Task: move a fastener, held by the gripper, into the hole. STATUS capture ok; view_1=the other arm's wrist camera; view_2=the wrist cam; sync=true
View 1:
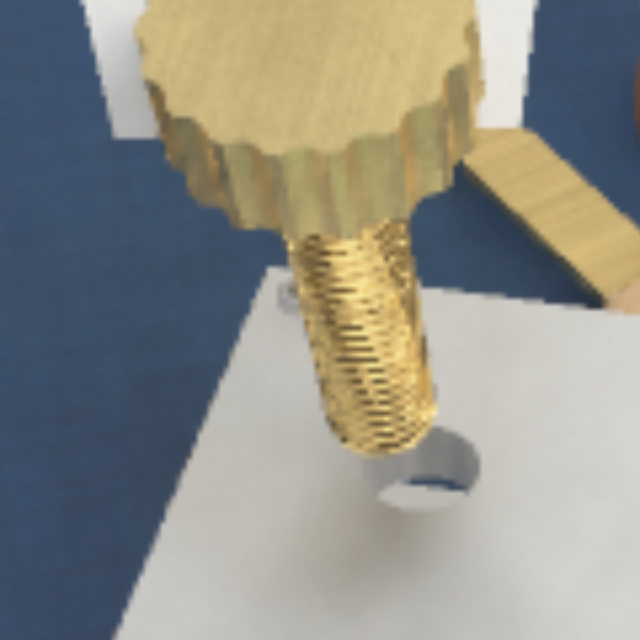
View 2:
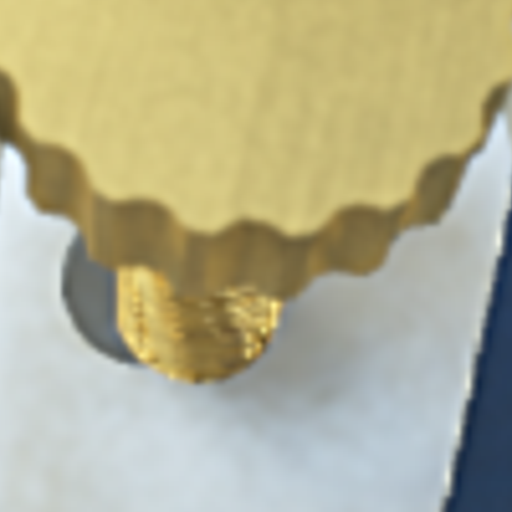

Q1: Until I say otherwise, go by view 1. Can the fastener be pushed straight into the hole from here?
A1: Not yet. Swing the fastener's top 3° to the right and 13° away from the viewer, pivoting on its tip. Move the fastener 3.8 mm to the right and 2.7 mm toward the viewer. Then push it straight in.
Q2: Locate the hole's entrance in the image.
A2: (421, 467)
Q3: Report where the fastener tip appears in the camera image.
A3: (381, 412)
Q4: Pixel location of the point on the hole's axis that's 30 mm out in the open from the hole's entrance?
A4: (405, 246)
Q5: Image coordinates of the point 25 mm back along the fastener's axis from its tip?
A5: (353, 267)
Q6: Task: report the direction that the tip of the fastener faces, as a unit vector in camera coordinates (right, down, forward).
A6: [0.05, 0.39, 0.92]
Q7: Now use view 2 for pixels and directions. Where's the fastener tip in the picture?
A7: (197, 308)
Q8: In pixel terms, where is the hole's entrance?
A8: (145, 280)
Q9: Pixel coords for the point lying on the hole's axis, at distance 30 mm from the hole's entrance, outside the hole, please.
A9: (136, 239)
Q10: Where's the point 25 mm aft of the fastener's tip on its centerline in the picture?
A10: (216, 191)
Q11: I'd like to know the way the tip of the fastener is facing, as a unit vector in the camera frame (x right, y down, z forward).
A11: [-0.02, 0.43, 0.90]
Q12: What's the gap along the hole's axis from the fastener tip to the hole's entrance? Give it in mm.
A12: 5.9 mm
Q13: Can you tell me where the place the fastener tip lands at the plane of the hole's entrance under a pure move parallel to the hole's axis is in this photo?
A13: (197, 313)
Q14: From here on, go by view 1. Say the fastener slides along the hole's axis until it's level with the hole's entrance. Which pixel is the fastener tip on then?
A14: (384, 452)
